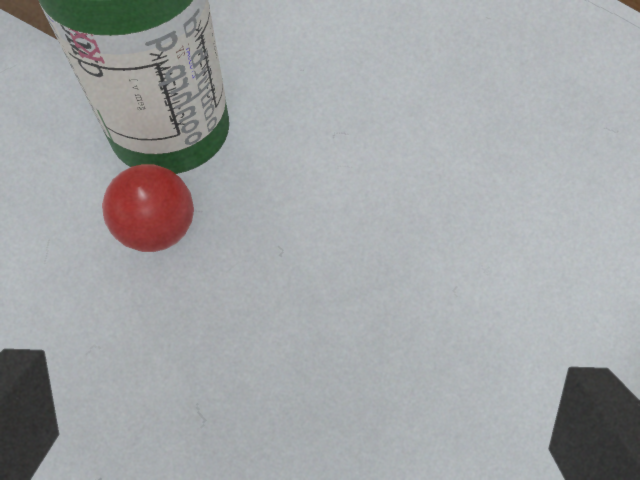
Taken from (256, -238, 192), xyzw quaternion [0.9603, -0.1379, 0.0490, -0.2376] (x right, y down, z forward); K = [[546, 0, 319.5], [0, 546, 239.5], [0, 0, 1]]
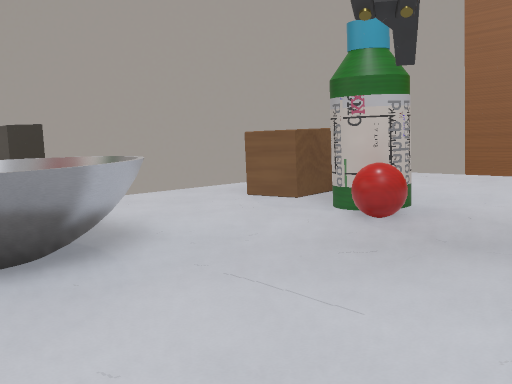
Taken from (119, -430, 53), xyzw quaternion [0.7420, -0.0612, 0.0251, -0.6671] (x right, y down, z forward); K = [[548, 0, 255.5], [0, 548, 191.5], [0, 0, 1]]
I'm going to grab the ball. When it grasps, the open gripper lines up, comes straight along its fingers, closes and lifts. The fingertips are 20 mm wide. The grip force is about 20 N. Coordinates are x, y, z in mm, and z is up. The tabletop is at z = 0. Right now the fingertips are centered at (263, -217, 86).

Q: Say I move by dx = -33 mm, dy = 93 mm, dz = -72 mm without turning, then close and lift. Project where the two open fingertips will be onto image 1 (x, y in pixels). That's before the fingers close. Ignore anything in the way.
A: (20, 218) and (280, 227)

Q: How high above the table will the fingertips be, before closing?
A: 14 mm

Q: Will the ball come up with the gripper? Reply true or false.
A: true

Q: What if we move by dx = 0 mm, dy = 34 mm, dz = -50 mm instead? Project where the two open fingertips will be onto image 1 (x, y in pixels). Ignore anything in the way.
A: (111, 319) and (434, 329)

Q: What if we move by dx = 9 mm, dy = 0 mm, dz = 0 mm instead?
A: (103, 380) and (600, 395)
